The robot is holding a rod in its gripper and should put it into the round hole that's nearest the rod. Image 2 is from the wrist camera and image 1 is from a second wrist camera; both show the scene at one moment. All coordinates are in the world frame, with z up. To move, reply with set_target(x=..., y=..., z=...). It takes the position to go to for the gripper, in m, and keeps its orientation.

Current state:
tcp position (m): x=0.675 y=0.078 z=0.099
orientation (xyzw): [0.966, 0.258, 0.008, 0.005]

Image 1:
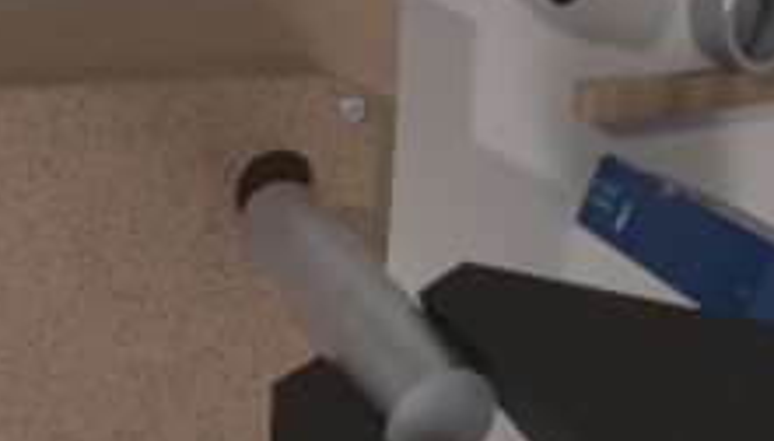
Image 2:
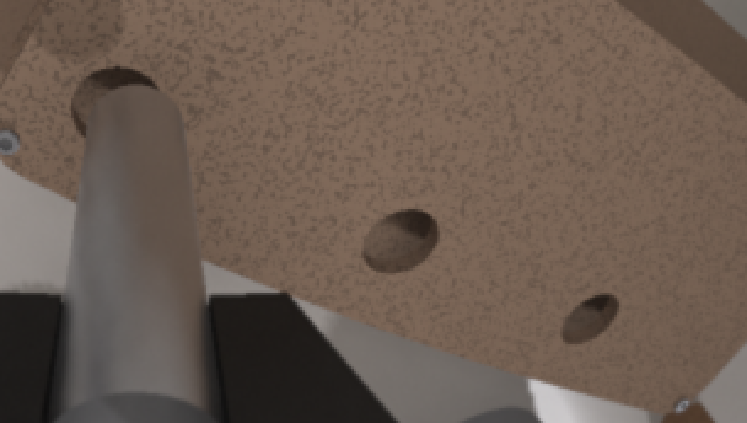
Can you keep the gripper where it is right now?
set_target(x=0.675, y=0.078, z=0.099)

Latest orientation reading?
[0.966, 0.258, 0.008, 0.005]

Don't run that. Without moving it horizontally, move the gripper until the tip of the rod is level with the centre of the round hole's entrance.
set_target(x=0.675, y=0.078, z=0.090)
